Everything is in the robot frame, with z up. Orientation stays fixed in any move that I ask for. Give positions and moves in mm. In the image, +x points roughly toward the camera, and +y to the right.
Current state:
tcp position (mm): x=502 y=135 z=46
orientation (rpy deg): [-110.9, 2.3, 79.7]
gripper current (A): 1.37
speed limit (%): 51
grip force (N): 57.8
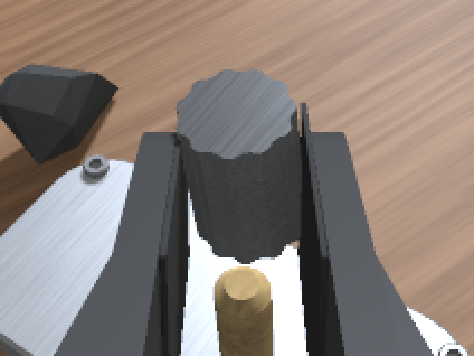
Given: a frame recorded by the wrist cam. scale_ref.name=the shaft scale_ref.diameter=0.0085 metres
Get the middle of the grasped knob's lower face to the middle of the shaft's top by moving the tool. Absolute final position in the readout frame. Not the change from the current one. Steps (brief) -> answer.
Now at x=502 y=135 z=46
Move by x=2 y=-2 z=-13
x: 502 + 2 = 504
y: 135 - 2 = 133
z: 46 - 13 = 33
Answer: x=504 y=133 z=33
